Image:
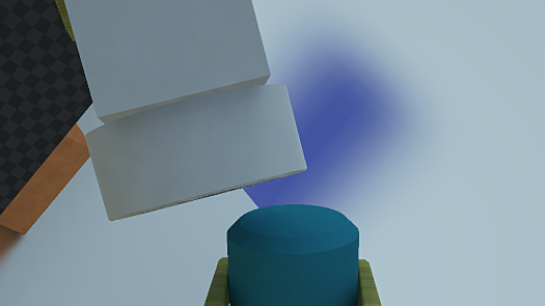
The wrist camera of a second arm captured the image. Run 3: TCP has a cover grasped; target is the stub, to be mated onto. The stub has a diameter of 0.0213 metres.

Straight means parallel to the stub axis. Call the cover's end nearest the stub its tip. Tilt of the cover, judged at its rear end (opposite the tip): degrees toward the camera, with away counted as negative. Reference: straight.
-16°
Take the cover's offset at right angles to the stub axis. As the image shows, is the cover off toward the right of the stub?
No
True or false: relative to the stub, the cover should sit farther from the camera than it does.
True
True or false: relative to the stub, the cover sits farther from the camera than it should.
False
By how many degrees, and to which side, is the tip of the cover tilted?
13° to the right
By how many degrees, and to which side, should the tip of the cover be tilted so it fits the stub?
13° to the left
